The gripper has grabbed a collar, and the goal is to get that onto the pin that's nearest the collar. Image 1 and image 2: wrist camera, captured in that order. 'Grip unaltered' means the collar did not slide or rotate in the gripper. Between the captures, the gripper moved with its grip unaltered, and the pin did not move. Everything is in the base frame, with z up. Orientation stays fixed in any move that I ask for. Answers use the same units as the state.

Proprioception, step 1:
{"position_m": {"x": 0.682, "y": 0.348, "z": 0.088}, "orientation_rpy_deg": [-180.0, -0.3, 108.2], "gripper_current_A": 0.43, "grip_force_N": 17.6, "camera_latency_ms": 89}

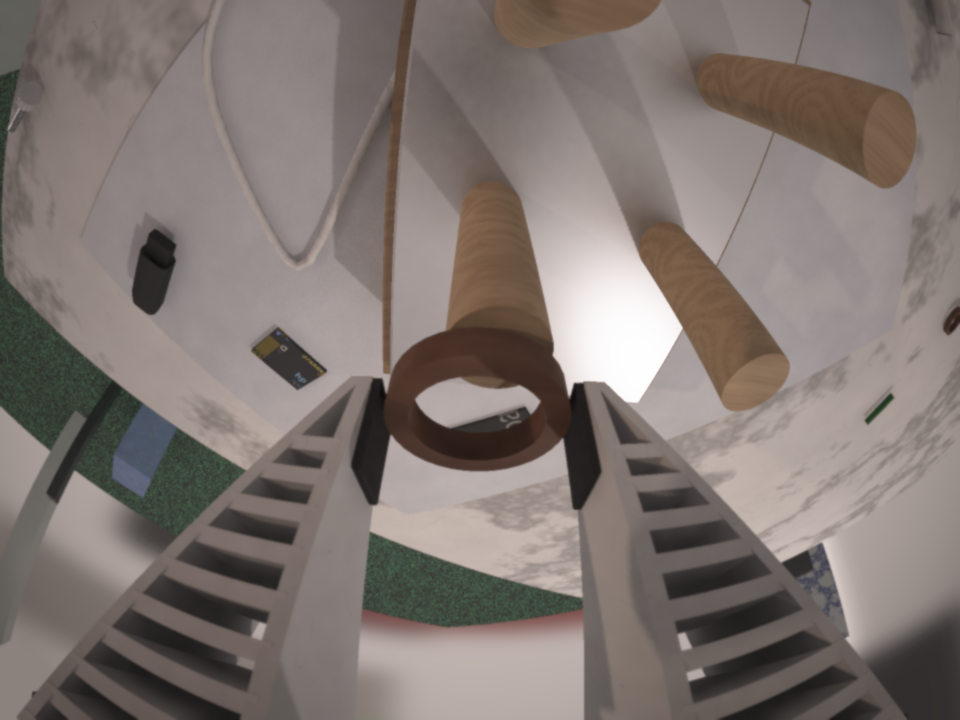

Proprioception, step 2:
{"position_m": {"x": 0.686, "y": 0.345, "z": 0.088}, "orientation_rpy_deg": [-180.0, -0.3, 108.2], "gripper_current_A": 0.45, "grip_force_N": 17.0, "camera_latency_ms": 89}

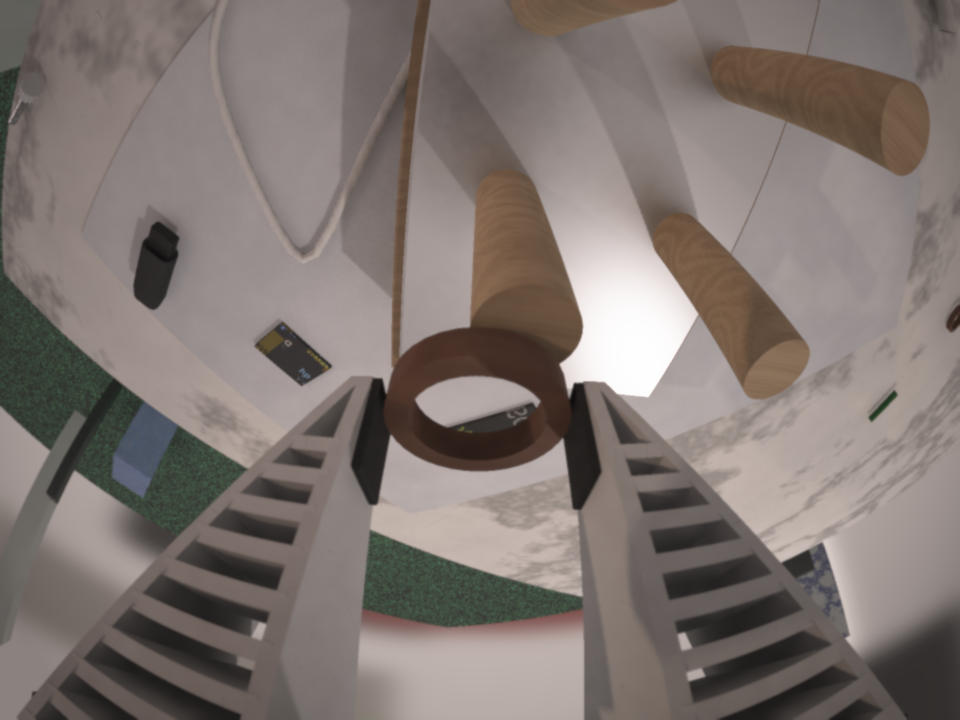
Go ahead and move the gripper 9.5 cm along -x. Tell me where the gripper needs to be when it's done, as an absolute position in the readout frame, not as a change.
{"x": 0.591, "y": 0.345, "z": 0.088}

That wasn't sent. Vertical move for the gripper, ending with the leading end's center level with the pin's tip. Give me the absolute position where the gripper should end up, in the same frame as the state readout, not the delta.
{"x": 0.686, "y": 0.345, "z": 0.087}

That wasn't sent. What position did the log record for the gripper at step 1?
{"x": 0.682, "y": 0.348, "z": 0.088}
